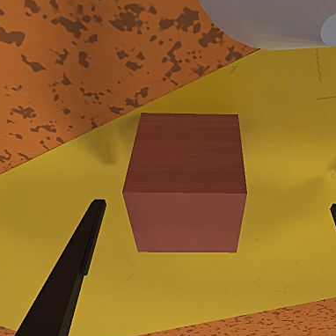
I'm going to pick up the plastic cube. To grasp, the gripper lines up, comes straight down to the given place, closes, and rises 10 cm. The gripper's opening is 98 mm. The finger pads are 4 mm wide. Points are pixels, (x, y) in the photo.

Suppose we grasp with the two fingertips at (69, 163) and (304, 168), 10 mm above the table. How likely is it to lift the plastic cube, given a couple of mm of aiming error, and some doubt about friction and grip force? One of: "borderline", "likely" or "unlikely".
likely
